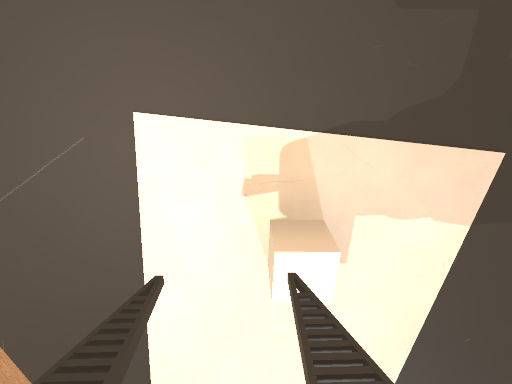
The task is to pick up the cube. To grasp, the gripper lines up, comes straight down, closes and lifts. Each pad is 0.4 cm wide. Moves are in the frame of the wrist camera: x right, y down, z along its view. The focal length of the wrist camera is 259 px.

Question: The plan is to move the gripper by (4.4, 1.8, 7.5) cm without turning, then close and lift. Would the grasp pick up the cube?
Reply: Yes
